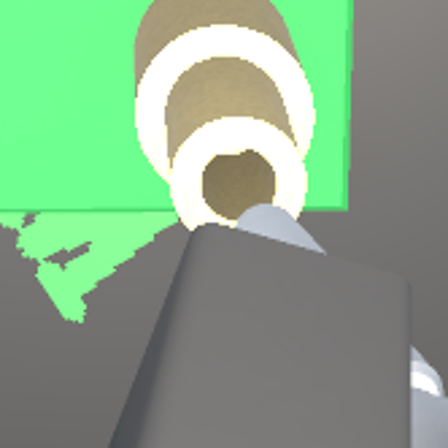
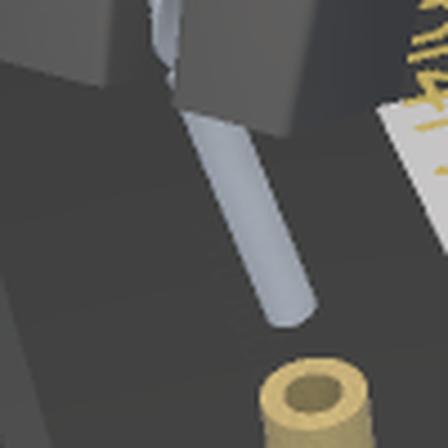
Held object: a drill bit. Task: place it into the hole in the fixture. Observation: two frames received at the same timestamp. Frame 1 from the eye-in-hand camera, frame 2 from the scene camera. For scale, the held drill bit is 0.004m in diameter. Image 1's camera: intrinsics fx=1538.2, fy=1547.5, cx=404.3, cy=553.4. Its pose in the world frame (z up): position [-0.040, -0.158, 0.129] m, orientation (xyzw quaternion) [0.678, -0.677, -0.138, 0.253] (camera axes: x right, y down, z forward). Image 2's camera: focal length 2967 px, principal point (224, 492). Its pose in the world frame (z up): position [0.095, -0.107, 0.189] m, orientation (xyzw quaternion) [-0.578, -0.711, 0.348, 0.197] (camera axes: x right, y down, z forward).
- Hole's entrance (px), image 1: (238, 184)
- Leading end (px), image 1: (262, 234)
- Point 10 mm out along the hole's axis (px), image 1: (250, 242)
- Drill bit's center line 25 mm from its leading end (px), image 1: (415, 414)
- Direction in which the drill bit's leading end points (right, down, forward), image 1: [-0.35, -0.49, 0.80]
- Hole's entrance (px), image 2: (313, 393)
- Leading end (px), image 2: (293, 313)
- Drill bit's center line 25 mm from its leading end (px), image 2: (187, 54)
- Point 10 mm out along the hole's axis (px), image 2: (300, 296)
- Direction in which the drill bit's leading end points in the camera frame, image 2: [0.32, 0.71, 0.63]
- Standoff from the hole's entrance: 8 mm
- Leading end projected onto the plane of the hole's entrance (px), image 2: (303, 390)
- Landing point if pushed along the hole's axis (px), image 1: (252, 189)

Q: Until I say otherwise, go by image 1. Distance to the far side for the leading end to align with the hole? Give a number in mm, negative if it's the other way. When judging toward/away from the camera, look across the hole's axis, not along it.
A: 0

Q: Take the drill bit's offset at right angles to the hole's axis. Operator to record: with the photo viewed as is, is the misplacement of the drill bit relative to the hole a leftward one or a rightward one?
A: Rightward

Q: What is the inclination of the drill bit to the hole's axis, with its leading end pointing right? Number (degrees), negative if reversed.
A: -11.8

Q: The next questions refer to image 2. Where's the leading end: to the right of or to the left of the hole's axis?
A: Left

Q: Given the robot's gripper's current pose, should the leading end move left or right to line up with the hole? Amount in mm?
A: Right, 1 mm
